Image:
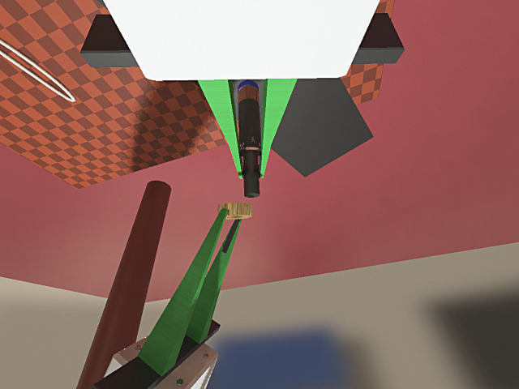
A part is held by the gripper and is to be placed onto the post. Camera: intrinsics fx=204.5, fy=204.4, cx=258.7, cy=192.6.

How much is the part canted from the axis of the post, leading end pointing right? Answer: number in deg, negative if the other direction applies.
-1
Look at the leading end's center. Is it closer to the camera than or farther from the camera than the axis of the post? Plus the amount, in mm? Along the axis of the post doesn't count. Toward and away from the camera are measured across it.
Unclear from this view: somewhere between 6 mm closer and 7 mm farther. A closer look or another angle would help.
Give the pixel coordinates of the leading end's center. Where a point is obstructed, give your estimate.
[235, 205]
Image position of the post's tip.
[252, 195]
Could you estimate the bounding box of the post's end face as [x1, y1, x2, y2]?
[244, 193, 259, 197]
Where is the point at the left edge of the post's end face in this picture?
[244, 195]
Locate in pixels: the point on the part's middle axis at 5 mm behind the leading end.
[235, 211]
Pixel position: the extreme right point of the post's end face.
[259, 195]
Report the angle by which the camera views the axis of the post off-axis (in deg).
74 deg
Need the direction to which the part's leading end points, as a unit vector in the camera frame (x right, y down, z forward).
[-0.06, -0.97, 0.24]
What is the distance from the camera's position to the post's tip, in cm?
17.2 cm
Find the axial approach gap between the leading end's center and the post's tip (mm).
7 mm
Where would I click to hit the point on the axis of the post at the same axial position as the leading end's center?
[252, 204]
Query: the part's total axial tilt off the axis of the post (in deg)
3 deg
